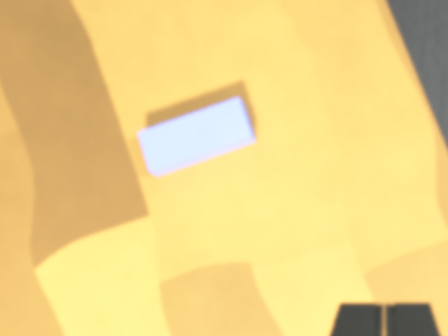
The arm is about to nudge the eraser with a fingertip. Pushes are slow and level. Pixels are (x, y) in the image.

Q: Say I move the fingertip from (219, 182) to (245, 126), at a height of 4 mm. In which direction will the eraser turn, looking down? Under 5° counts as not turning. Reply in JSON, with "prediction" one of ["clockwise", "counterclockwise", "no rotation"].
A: {"prediction": "counterclockwise"}
